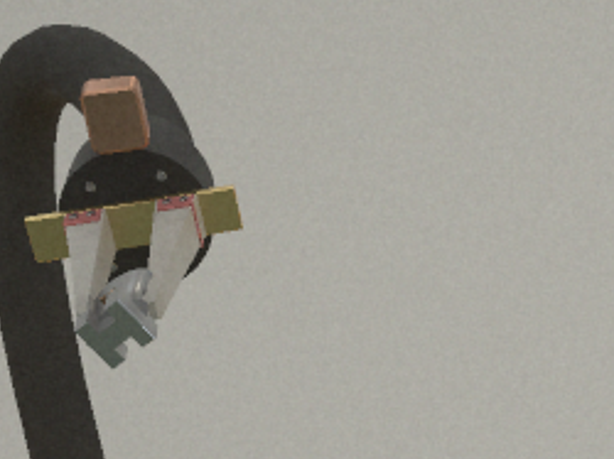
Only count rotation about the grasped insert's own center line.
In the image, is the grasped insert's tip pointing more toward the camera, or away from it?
Toward
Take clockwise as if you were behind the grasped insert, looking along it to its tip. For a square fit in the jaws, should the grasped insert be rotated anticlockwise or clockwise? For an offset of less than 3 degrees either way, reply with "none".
Anticlockwise
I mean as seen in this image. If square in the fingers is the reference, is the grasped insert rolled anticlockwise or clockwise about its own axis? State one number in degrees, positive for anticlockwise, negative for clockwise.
+28
